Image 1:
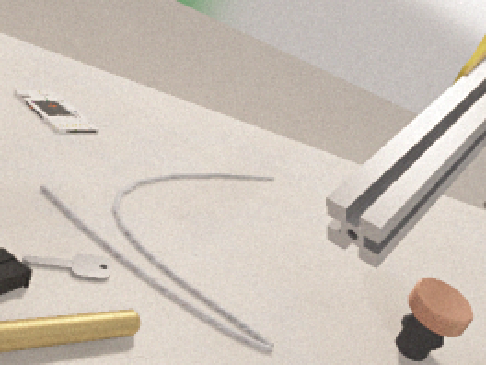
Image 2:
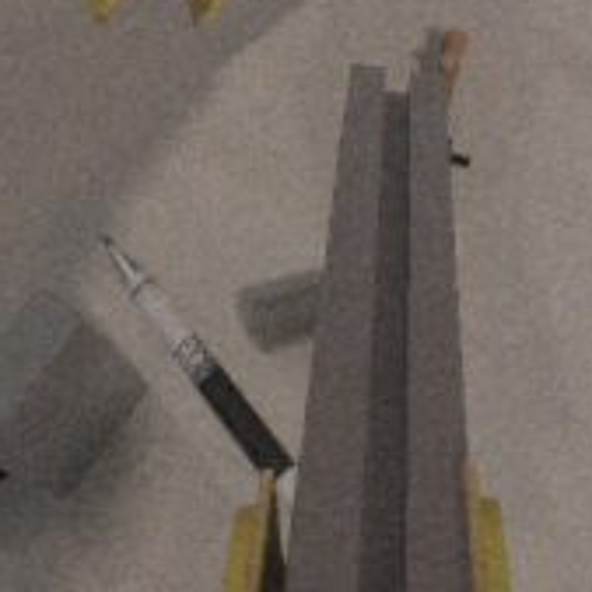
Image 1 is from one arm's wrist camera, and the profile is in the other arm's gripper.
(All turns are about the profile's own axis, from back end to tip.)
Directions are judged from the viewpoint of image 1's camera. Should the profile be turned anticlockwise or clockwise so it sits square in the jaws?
clockwise

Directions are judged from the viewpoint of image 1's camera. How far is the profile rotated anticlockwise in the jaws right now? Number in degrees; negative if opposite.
11
